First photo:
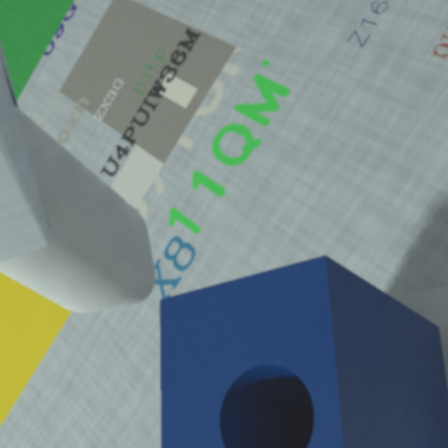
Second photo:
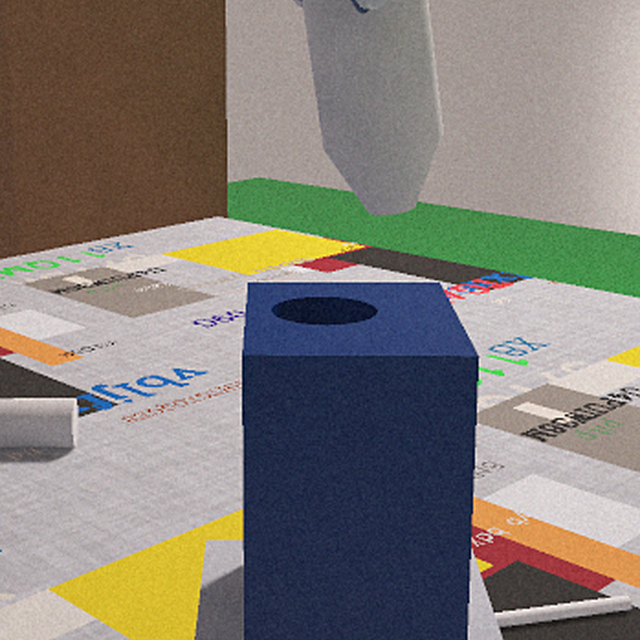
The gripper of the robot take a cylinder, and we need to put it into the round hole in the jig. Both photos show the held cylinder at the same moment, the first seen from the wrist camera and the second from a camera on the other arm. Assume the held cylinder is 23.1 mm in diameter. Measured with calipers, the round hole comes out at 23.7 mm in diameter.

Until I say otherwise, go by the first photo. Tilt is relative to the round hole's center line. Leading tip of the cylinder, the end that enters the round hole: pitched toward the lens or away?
Away
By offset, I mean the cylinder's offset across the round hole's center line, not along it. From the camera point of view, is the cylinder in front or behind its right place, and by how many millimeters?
Behind, 21.2 mm
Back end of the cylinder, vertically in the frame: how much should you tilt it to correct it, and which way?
8°, down
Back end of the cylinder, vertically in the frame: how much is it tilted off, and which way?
8°, up
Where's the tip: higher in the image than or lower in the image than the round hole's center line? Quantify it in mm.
Higher, 19.4 mm
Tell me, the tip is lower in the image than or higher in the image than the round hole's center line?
Higher
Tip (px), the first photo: [135, 283]
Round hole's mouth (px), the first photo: [264, 418]
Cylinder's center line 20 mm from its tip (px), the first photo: [77, 241]
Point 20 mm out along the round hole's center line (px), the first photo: [210, 407]
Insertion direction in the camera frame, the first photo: [0.60, 0.24, 0.76]
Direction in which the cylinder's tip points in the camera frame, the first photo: [0.47, 0.36, 0.80]
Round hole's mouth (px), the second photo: [324, 310]
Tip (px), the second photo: [391, 207]
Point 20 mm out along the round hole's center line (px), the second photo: [324, 222]
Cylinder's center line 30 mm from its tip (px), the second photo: [372, 57]
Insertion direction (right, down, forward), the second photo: [0.02, 0.97, 0.24]
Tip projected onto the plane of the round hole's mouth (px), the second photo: [388, 345]
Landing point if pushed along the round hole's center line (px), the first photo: [215, 313]
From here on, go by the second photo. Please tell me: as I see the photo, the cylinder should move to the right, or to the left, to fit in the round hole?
To the left
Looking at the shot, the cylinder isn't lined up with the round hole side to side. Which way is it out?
Right
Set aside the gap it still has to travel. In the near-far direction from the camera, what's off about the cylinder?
It's too near the camera.
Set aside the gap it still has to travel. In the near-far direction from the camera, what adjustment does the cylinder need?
Move it farther from the camera.
